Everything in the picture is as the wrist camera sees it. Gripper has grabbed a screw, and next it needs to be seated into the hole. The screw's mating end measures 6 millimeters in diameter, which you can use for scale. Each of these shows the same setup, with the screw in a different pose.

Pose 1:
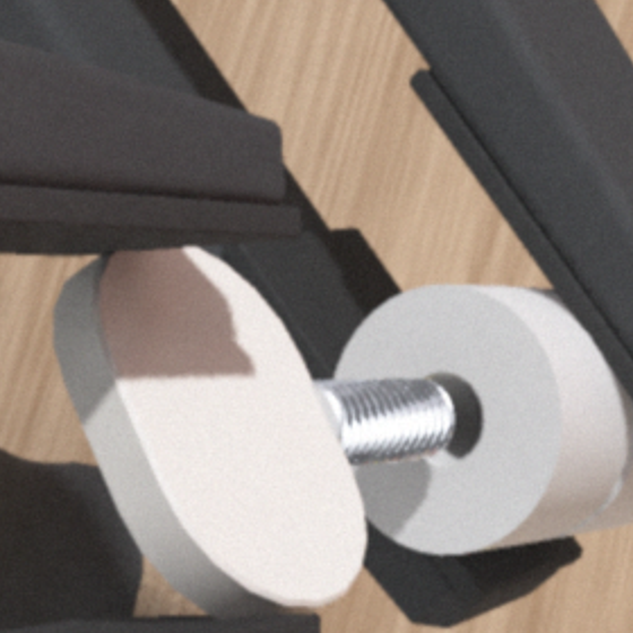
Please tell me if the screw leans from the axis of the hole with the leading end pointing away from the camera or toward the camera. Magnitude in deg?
0.0 degrees

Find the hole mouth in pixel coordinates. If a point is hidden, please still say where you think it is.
[443, 419]

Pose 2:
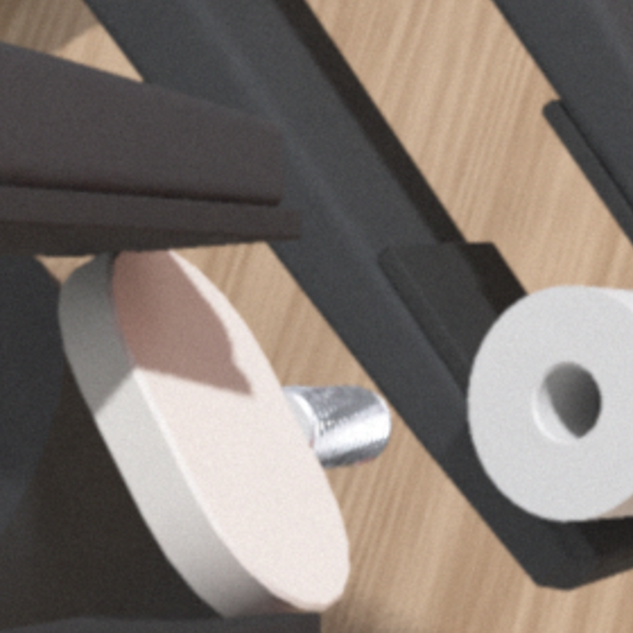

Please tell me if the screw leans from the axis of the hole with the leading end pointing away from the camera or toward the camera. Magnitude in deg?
15.3 degrees away

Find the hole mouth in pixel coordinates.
[566, 402]
